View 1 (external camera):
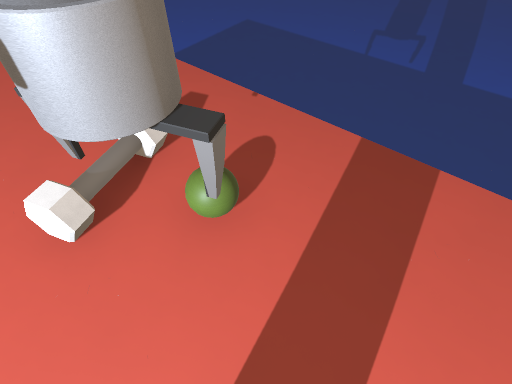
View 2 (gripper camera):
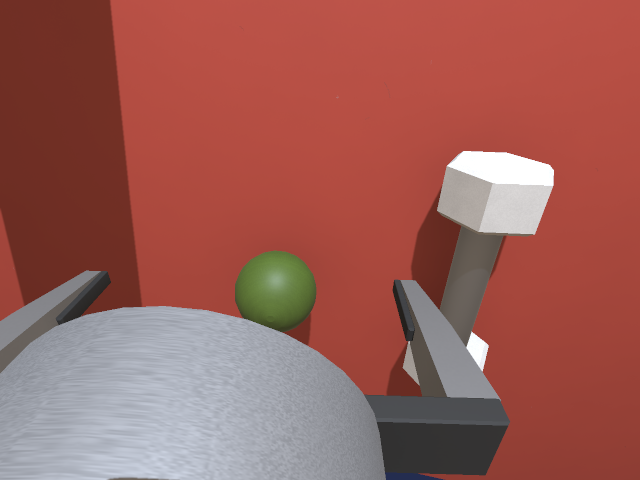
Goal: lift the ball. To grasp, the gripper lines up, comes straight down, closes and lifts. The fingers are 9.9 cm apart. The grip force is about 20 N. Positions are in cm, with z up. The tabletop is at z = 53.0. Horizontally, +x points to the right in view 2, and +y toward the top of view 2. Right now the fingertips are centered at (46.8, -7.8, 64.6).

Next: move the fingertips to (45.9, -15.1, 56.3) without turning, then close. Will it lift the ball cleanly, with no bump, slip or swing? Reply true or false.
true

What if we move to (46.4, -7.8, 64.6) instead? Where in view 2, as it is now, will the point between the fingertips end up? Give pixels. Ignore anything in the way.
(239, 280)

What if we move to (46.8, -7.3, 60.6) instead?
(267, 218)

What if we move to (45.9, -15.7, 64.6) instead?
(247, 420)

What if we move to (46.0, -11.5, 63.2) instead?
(248, 330)

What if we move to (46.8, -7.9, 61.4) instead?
(265, 237)

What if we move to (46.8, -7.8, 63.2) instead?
(258, 258)

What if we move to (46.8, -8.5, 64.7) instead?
(252, 296)

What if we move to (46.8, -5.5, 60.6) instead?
(263, 177)
